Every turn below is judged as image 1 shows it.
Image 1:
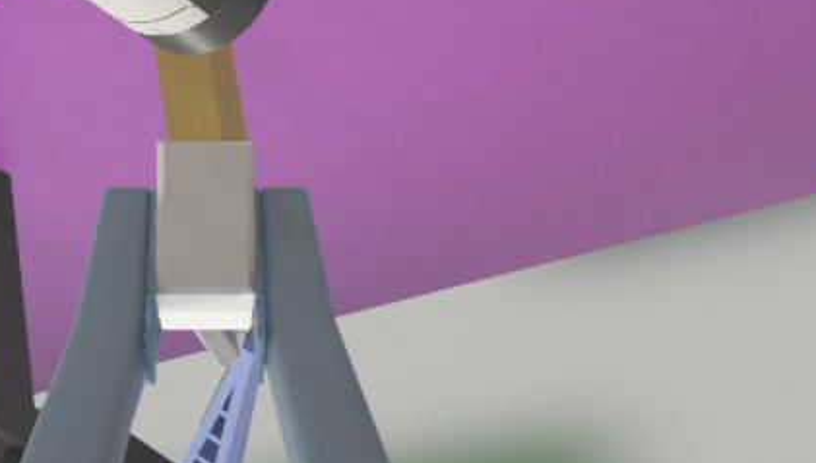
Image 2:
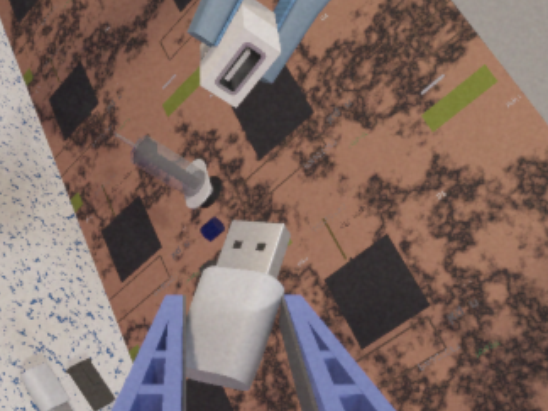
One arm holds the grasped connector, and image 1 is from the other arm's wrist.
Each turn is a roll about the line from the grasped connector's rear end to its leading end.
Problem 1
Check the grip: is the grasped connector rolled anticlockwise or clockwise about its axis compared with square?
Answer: clockwise
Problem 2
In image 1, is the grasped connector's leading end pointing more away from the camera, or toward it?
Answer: toward
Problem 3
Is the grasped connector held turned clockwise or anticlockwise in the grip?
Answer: clockwise
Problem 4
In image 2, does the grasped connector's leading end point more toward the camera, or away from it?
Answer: away
